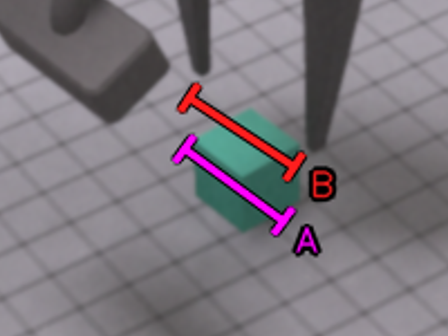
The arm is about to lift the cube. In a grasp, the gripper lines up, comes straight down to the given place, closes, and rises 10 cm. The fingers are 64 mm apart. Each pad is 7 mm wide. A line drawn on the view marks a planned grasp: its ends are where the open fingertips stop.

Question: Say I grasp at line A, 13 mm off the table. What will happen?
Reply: It's held firmly, and lifts cleanly.
